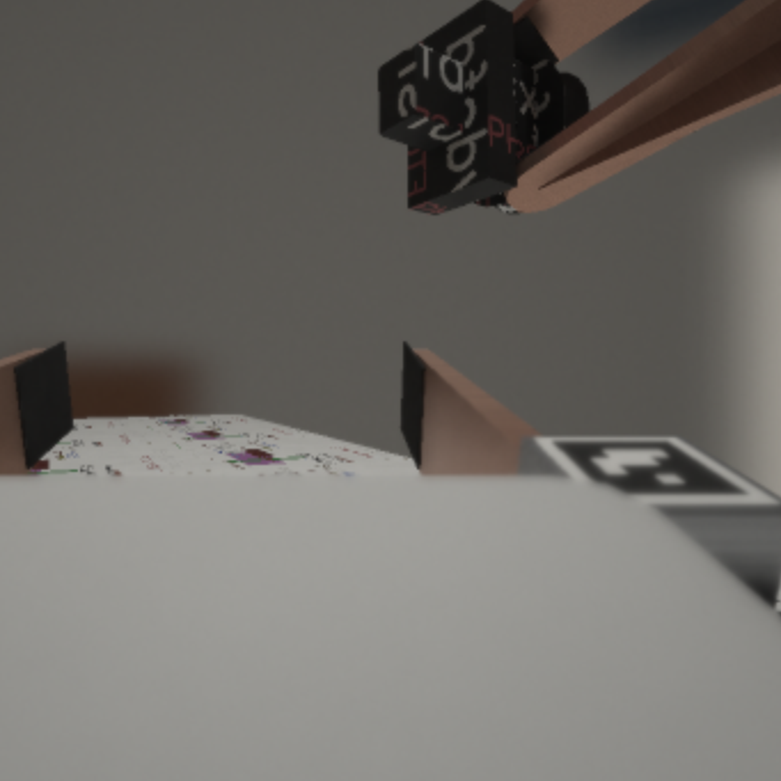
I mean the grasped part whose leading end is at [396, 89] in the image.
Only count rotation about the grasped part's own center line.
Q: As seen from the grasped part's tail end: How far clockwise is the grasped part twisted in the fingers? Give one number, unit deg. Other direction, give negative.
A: -23

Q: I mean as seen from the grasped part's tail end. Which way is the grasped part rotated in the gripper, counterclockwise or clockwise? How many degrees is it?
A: Counterclockwise, 23 degrees
